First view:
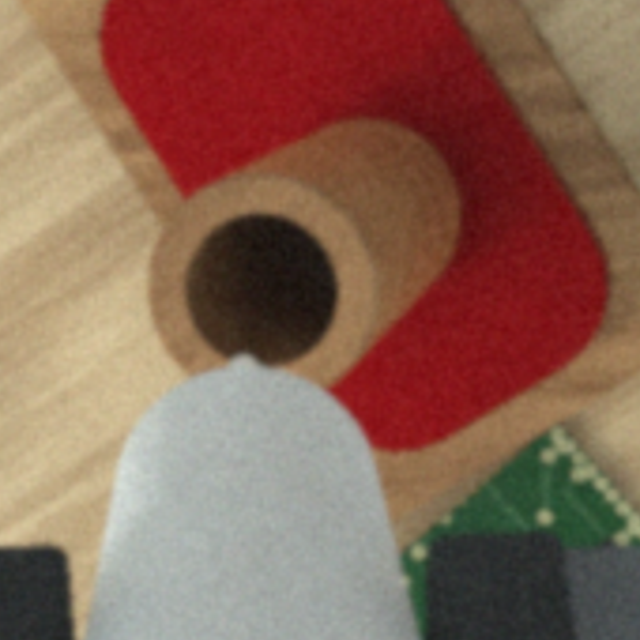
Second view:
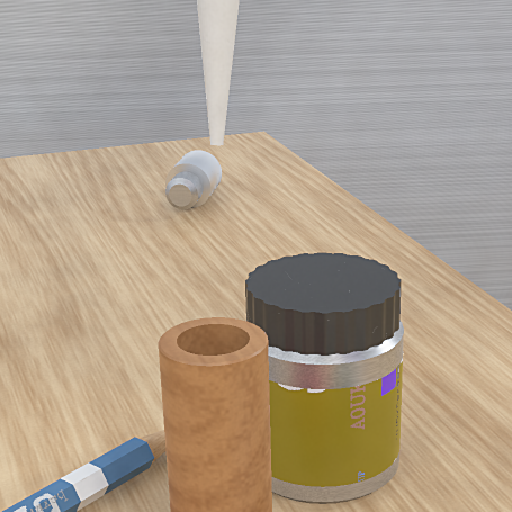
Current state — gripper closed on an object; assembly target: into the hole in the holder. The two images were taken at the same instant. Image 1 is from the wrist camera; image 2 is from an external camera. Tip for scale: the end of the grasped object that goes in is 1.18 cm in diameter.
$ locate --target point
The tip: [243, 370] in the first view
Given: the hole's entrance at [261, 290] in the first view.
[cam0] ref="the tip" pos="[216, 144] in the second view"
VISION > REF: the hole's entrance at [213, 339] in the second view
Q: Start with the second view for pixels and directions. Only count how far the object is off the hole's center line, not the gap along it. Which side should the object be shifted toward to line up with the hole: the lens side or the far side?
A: the lens side
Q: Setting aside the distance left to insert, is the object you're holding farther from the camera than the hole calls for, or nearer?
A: Farther
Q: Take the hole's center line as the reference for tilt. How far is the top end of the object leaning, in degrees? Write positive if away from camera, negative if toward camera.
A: +11°
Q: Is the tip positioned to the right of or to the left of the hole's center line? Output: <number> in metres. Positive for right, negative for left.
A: 0.0024
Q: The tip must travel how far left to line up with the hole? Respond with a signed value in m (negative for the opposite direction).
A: 0.0024
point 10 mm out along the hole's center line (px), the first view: [239, 306]
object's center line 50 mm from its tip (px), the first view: [246, 506]
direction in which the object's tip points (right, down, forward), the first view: [0.00, -0.19, 0.98]
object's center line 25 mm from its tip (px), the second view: [217, 6]
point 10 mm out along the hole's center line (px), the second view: [210, 293]
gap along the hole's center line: 0.0380 m
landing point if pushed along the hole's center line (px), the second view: [224, 327]
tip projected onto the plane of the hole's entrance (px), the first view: [324, 301]
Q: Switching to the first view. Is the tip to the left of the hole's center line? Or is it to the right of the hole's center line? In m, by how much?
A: right, 0.0059 m
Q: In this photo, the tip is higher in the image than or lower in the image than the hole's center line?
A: lower
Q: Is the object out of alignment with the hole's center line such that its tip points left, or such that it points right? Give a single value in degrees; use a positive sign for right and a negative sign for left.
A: -12
